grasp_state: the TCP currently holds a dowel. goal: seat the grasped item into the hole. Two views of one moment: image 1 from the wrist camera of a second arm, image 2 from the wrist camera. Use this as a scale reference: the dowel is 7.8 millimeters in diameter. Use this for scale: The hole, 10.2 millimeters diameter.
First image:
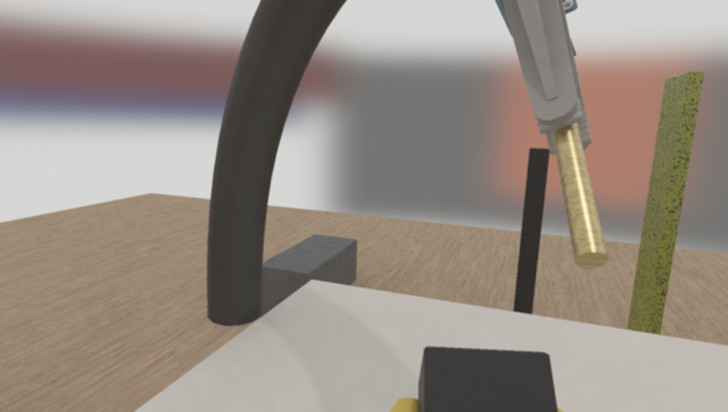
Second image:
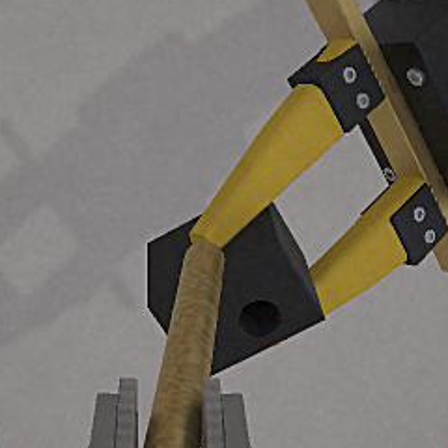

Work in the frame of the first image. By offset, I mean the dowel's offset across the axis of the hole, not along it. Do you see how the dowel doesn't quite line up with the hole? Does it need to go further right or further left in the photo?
It needs to go further left.
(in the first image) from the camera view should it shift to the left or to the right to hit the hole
to the left
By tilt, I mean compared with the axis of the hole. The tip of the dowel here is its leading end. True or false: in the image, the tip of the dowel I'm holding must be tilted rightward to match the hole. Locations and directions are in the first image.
True
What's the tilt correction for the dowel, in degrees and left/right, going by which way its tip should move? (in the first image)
2° right
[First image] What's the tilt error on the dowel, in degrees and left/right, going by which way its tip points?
2° left
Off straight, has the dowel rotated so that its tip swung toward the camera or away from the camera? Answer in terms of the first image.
Toward the camera
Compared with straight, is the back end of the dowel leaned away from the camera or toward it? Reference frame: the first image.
Away from the camera
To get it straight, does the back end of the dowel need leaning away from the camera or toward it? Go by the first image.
Toward the camera
